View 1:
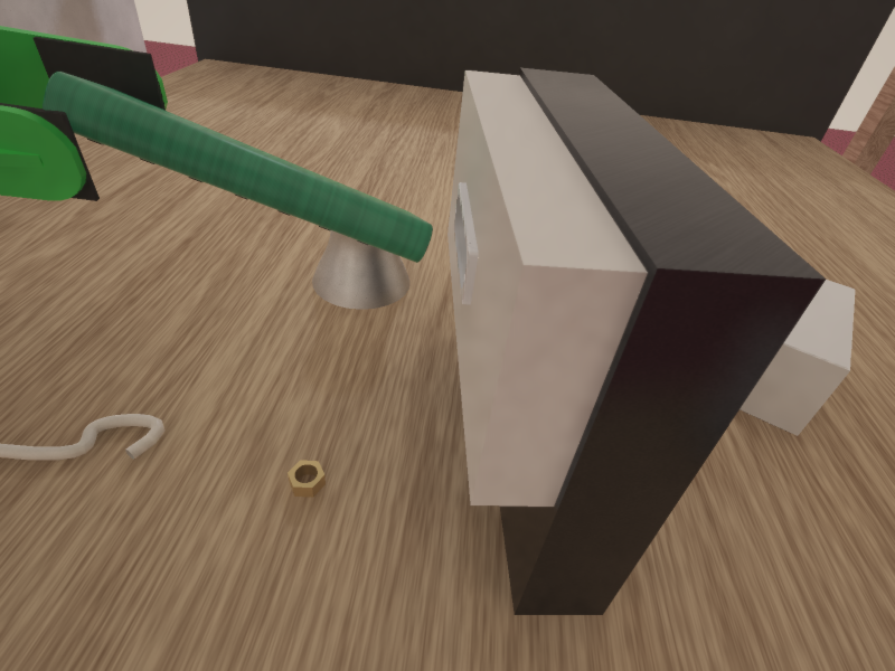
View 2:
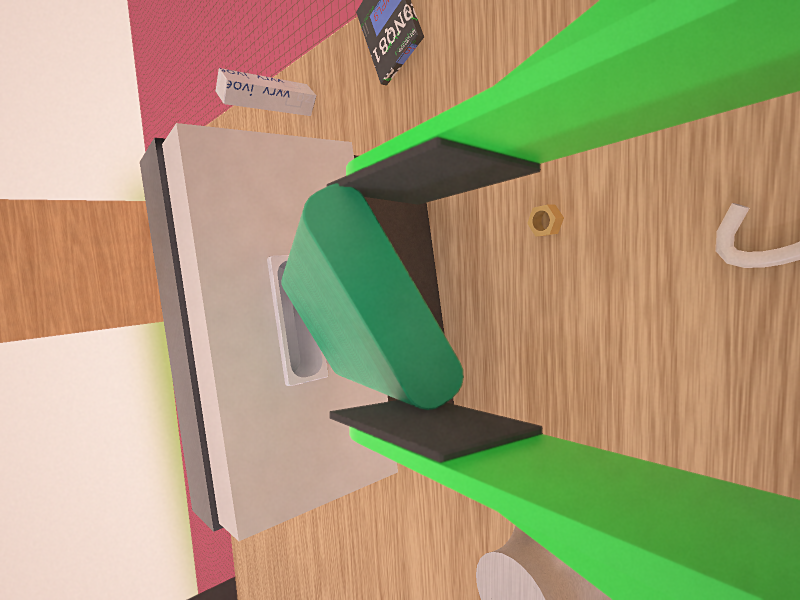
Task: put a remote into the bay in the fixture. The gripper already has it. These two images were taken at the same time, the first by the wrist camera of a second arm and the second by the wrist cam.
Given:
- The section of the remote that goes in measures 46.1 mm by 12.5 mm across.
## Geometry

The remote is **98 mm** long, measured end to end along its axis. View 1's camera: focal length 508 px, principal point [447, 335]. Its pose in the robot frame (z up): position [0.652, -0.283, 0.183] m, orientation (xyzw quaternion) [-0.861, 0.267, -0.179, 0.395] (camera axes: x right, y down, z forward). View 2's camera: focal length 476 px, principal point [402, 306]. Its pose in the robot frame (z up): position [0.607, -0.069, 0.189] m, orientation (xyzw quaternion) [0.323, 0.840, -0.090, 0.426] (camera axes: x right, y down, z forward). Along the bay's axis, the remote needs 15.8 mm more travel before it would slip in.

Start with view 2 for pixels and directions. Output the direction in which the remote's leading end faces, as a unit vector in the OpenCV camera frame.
[-0.28, 0.08, 0.96]
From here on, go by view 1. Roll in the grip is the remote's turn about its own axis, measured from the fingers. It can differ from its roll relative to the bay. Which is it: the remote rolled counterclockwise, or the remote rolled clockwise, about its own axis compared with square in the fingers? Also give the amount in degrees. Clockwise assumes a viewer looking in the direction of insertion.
Counterclockwise, 30 degrees
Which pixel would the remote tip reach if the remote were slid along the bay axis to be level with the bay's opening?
[459, 238]
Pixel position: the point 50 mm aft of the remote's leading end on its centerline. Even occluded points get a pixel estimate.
[263, 175]
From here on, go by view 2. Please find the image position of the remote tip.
[322, 321]
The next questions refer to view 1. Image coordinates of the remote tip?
[412, 235]
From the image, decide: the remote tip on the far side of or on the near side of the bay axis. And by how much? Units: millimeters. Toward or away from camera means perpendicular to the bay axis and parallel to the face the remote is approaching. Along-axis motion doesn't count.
Far side, 2 mm
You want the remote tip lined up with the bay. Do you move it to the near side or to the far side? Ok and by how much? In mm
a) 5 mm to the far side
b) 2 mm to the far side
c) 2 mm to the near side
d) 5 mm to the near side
c
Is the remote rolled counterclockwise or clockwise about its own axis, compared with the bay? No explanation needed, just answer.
Counterclockwise
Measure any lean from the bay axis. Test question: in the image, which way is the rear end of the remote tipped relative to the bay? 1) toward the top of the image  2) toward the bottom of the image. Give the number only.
1
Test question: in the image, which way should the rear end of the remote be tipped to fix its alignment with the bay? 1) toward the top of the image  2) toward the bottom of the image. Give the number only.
2
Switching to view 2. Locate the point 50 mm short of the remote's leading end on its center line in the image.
[344, 313]
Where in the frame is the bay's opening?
[300, 318]
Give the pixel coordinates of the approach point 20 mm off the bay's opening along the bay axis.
[324, 315]
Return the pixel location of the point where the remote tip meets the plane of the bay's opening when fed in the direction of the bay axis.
[303, 322]
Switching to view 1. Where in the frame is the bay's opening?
[460, 238]
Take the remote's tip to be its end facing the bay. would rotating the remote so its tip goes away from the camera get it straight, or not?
no
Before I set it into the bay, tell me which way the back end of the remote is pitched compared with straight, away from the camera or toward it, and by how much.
Toward the camera by 14°
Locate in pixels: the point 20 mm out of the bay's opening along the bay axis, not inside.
[400, 234]
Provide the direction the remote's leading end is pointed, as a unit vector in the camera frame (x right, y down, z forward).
[0.89, 0.29, 0.36]
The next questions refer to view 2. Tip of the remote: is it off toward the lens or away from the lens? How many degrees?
Away from the lens, 22°
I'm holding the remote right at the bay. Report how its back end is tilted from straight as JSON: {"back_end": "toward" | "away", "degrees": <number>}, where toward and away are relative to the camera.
{"back_end": "toward", "degrees": 22}
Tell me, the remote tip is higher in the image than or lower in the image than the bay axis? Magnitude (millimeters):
Lower, 2 mm
